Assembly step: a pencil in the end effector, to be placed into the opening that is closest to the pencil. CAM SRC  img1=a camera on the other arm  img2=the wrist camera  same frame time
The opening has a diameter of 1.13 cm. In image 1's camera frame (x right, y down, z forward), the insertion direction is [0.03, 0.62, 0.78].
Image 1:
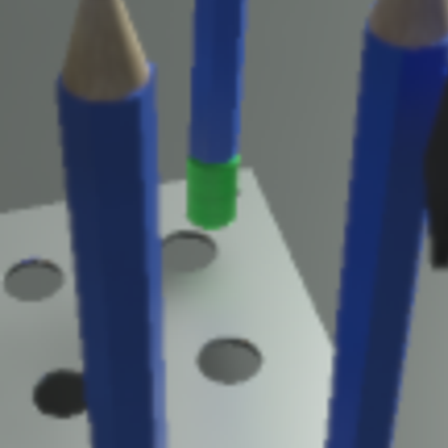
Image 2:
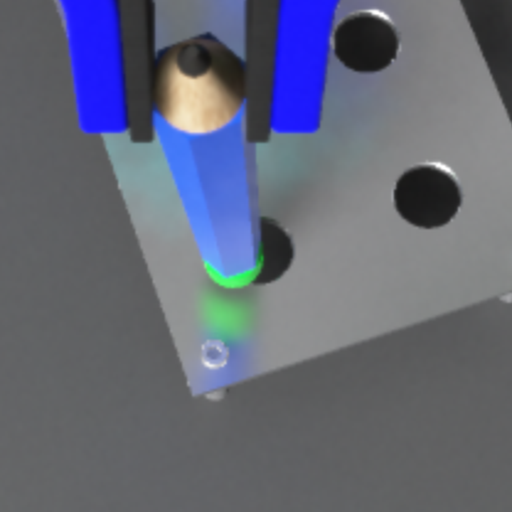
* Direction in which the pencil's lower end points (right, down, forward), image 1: [-0.02, 0.77, 0.63]

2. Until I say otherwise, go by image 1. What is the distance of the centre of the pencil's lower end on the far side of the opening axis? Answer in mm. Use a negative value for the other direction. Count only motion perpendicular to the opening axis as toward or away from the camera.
+2.9

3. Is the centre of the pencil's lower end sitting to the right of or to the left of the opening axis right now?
Right

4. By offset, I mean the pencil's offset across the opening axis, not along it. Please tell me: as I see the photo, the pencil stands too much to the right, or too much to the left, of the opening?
Too much to the right
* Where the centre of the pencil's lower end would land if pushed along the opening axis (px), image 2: (233, 268)
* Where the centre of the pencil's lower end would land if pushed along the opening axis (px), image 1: (210, 240)
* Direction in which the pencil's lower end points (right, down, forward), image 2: [0.05, 0.02, 1.00]
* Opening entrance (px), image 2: (259, 250)
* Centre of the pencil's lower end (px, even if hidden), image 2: (233, 259)
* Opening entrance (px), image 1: (186, 250)
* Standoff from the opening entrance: 4.7 mm
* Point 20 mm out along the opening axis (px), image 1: (185, 164)
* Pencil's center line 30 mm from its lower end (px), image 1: (217, 65)

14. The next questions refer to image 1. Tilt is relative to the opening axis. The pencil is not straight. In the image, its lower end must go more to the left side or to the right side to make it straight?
right

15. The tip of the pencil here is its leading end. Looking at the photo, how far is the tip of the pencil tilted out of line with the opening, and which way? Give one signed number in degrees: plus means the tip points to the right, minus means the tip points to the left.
-3°
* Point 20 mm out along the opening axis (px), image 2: (262, 205)

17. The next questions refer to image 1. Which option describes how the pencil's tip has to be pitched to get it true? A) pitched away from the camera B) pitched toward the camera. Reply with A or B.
A

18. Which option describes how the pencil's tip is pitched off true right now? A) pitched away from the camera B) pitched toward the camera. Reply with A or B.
B
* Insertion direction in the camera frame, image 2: [0.02, 0.24, 0.97]
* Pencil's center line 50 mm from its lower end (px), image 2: (224, 213)
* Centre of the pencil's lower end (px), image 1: (210, 220)

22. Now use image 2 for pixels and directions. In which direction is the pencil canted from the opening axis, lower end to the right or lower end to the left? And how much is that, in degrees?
Right, 1°

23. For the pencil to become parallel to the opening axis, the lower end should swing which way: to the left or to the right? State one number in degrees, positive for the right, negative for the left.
-1
